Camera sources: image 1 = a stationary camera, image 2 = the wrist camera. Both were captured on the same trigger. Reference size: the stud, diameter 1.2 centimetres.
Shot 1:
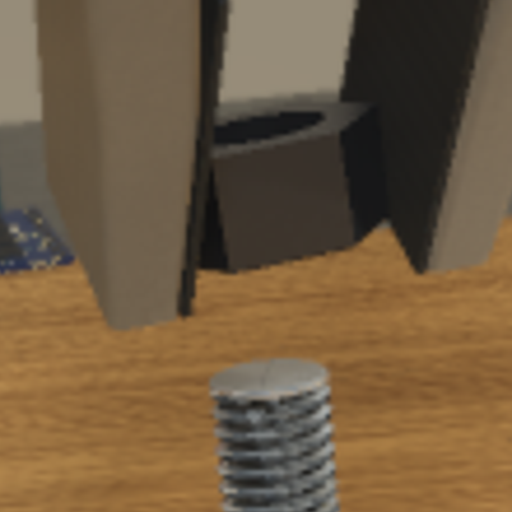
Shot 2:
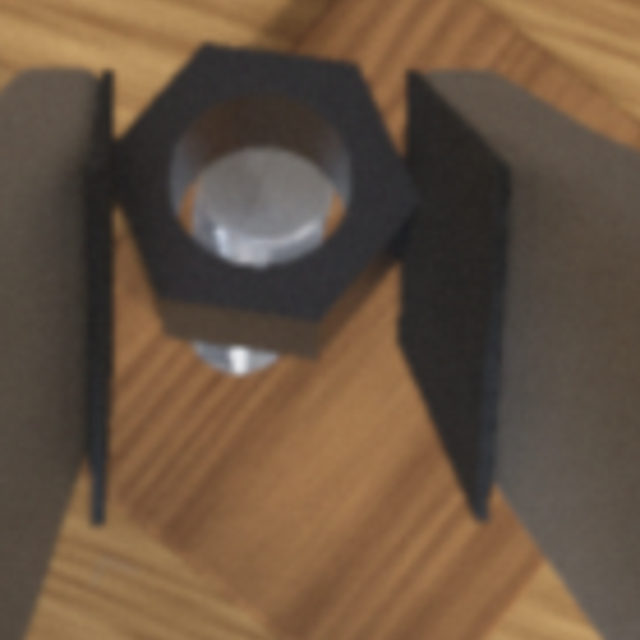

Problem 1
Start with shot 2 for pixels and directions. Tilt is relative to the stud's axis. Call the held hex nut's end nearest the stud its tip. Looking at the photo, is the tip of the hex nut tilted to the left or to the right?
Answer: To the right.

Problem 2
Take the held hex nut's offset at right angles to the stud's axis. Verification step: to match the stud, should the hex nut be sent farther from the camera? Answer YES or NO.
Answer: YES
